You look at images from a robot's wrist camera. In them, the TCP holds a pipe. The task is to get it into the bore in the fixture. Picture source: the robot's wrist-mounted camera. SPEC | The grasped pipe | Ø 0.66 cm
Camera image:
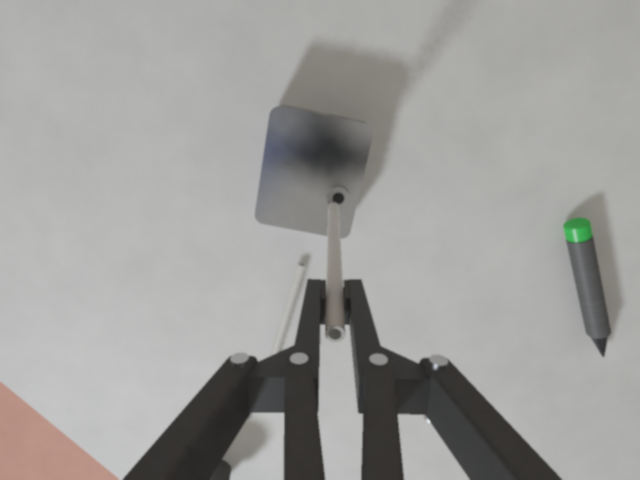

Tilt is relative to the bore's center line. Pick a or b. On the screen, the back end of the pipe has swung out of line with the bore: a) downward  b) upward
a
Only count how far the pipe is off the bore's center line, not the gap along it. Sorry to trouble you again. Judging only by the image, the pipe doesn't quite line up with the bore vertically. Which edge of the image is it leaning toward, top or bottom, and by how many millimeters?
Bottom, 5.4 mm
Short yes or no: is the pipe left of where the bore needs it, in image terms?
Yes
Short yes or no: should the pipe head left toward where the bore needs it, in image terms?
No
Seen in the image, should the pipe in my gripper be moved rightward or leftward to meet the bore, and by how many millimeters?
Rightward, 2.8 mm
